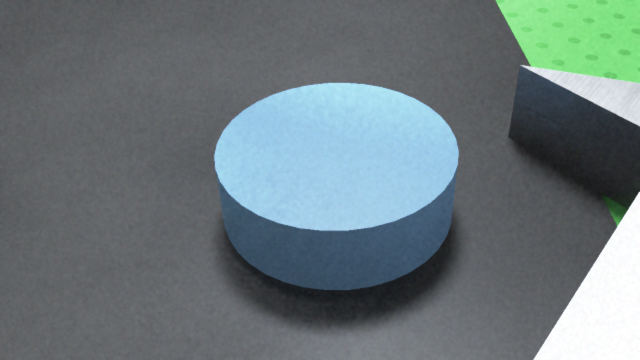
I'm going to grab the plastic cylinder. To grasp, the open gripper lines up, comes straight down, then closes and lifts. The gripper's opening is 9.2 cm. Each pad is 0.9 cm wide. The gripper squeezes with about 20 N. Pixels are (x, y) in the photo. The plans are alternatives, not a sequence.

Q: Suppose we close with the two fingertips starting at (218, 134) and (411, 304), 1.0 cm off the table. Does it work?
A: Yes

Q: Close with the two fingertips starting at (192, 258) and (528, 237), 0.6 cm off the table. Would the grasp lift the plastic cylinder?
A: No.

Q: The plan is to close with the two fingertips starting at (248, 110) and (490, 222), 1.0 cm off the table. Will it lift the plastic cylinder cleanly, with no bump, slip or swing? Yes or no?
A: Yes

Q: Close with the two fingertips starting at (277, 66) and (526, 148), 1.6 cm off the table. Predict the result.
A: It slips out as the fingers close.

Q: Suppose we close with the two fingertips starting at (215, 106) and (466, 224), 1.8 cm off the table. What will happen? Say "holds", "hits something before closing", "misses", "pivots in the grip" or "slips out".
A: holds

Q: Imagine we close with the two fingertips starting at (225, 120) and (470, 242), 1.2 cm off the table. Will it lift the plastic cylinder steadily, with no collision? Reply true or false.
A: true

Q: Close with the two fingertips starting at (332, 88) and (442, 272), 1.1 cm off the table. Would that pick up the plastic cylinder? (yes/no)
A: yes

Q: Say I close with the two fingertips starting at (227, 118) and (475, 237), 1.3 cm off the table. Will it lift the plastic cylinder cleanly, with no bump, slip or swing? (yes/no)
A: yes
